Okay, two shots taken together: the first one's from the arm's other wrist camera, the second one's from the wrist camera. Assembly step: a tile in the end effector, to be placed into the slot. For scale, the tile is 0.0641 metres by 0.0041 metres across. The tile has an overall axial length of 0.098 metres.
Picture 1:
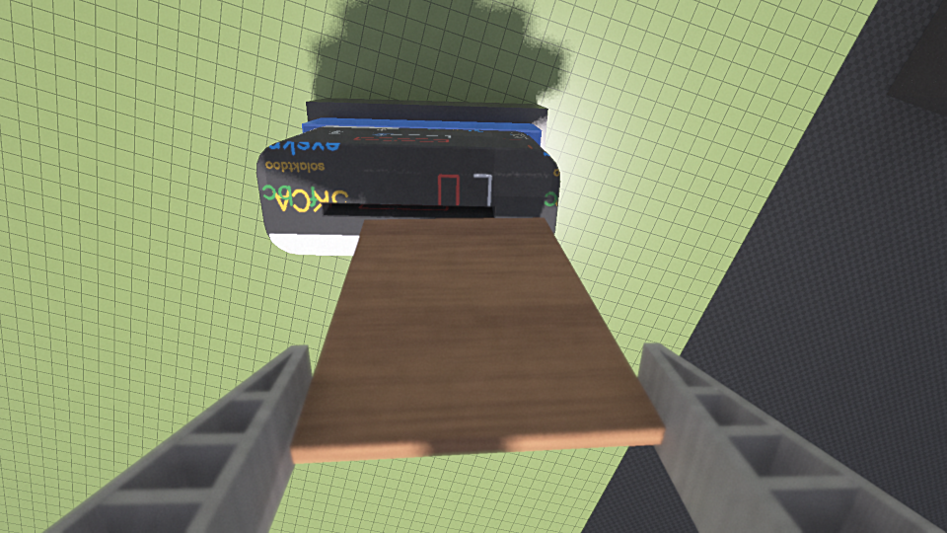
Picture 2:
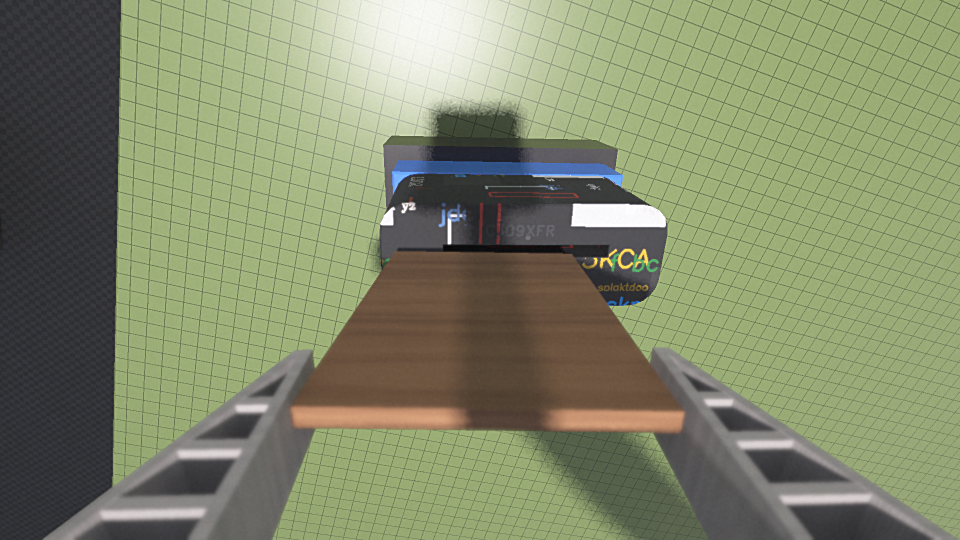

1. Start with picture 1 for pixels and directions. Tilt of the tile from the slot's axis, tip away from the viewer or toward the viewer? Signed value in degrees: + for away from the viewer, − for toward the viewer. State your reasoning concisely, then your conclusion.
Tip at x=455, y=223
50 mm back along its center line: x=465, y=297
If it were straight, that would be at x=451, y=281
The difference has a component of 13.0 px away from the viewer
At about 3.49 px/mm, that's 13.0 / 3.49 = 3.7 mm
Its rear end leans asin(3.7 / 50) = 4° that way, so its tip points toward the viewer
=> -4

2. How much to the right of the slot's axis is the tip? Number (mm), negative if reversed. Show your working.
Tip at x=455, y=223, slot at x=409, y=211
Gap along the axis ≈ 10.4 mm
Pushed straight in, it lands at x=456, y=215
Its miss has a component of 47.0 px to the right
Scale that way ≈ 2.66 px/mm
Offset = 47.0 / 2.66 = 17.7 mm
=> +17.7

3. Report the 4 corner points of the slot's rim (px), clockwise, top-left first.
x=321, y=202, x=495, y=207, x=494, y=219, x=323, y=215

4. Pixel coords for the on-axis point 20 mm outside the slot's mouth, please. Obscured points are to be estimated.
x=402, y=227

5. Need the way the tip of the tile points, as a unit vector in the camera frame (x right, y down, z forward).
[-0.08, -0.47, 0.88]

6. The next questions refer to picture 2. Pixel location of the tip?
x=483, y=257

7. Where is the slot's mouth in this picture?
x=526, y=251

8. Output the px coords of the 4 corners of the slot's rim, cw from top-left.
x=443, y=244, x=609, y=245, x=607, y=257, x=443, y=256

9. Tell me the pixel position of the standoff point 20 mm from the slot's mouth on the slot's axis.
x=536, y=271

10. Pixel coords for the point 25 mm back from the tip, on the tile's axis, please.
x=483, y=279

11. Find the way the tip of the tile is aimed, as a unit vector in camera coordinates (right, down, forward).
[0.00, -0.30, 0.96]

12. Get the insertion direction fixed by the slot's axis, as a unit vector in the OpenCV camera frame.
[-0.07, -0.38, 0.92]

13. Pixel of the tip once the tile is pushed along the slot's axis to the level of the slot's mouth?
x=481, y=248

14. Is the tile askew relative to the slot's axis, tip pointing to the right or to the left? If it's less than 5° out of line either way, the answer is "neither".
neither

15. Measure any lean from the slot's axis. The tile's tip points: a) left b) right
b
